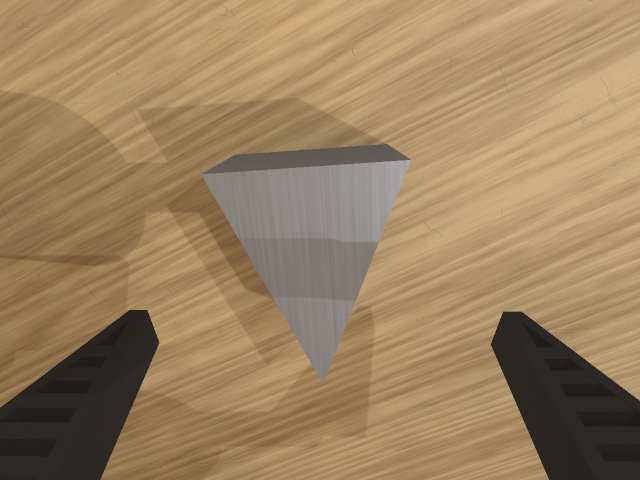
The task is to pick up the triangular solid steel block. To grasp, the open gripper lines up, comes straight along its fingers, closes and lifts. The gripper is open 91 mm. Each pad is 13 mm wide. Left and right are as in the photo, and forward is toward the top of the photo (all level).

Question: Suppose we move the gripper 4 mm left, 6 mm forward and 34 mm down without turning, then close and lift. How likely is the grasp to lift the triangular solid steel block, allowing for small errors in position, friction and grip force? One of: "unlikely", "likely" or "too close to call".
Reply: too close to call
